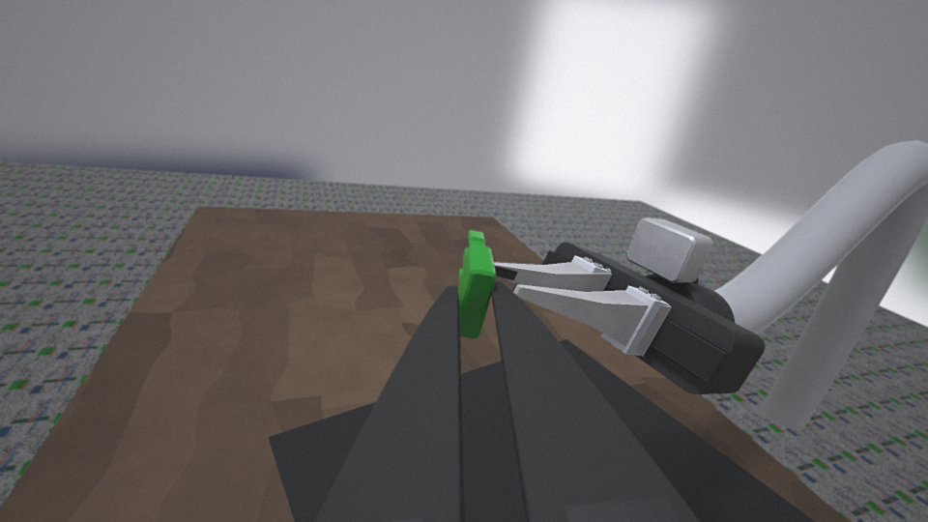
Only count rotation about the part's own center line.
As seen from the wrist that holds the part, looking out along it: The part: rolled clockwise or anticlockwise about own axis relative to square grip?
clockwise

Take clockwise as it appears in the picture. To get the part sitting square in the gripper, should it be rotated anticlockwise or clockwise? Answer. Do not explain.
anticlockwise

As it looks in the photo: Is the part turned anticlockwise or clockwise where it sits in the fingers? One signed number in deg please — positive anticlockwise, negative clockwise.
-18

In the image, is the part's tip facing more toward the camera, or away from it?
away
